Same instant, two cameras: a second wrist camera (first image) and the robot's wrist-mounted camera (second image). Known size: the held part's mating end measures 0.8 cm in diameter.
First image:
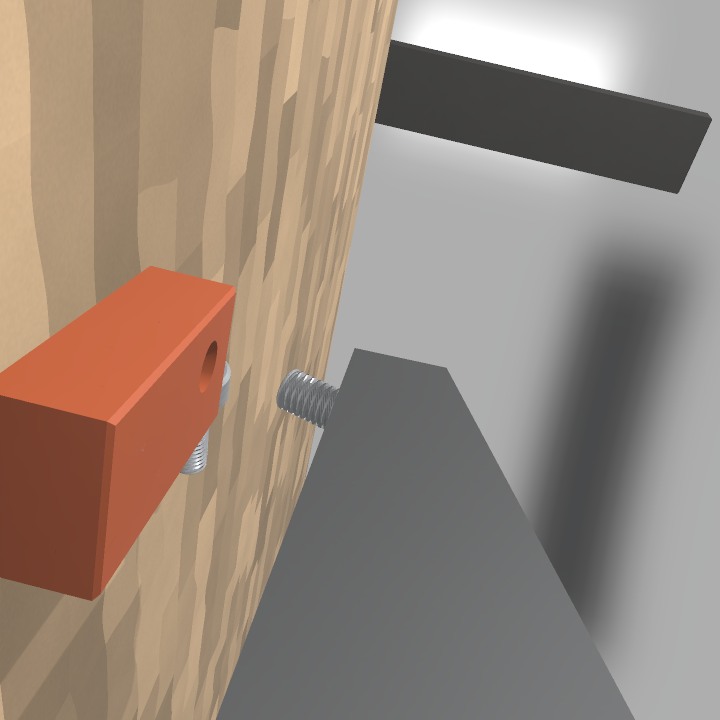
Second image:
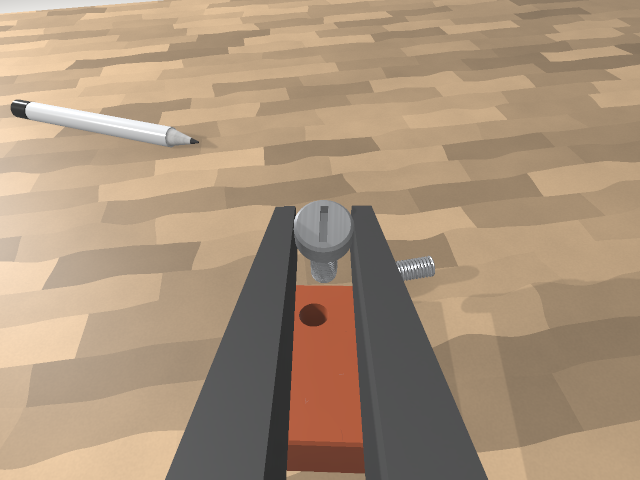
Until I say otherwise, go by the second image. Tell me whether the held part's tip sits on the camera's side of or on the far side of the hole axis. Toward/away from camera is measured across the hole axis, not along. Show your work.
The second image: tip at [324, 271], hole at [313, 314]
The first image: tip at [287, 388], hole at [208, 366]
Let g be the gap along the axis, d the offset away from the second image's camera, and s the offset to the right in the second image
s ≈ 3.9 mm
In the second image it looks 12.6 mm out along the axis: 0.63 g + 0.78 d - 0.02 s = 12.6
In the first image it looks 14.6 mm out along the axis: 0.98 g + 0.18 d + 0.11 s = 14.6
Solving: g = 13.5 mm, d = 5.4 mm
Final answer: far side
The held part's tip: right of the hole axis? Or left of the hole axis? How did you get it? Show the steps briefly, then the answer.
Tip at [324, 271], hole at [313, 314]
Gap along the axis ≈ 13.4 mm
Pushed straight in, it lands at [325, 300]
Its miss has a component of 12.1 px right
Scale that way ≈ 3.14 px/mm
Offset = 12.1 / 3.14 = 3.9 mm
Final answer: right
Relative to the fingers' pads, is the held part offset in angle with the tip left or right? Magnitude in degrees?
0°
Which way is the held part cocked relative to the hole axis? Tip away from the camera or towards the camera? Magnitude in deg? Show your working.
If it were straight, the held part would be seen about 44° from end-on
It's seen about 24° from end-on
Its tail end leans 44 - 24 = 20° towards the camera, so its tip points away from the camera
Final answer: away, 20°
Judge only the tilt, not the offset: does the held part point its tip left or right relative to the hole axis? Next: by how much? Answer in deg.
0°
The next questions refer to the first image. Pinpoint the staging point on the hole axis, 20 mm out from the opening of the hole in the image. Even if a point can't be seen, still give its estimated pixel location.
[321, 394]
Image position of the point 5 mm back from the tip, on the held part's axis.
[311, 399]
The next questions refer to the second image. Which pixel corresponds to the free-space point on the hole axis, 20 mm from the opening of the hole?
[310, 270]
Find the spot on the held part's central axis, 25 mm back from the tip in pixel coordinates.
[323, 231]
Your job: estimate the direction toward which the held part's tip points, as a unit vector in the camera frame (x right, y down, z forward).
[0.01, 0.47, 0.88]
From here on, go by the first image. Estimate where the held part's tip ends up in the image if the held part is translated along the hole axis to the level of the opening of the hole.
[216, 370]
